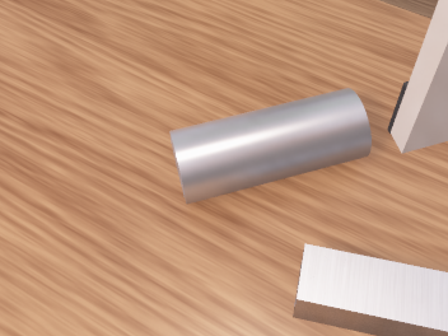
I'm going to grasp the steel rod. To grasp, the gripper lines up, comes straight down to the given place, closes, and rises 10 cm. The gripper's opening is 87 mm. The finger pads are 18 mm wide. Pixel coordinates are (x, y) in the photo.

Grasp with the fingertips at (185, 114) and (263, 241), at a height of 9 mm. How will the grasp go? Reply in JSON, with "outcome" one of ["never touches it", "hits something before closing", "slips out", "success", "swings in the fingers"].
{"outcome": "swings in the fingers"}
